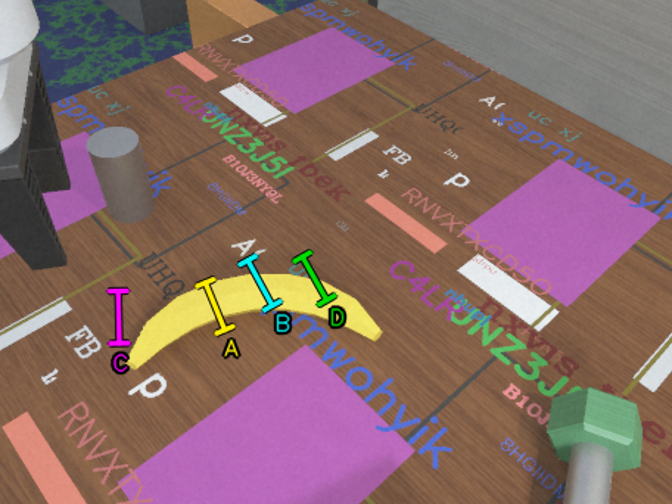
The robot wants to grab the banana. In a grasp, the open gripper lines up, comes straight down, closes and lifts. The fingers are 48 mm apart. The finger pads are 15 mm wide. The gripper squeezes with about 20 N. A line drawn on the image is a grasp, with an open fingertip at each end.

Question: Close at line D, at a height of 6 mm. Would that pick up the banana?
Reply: No.
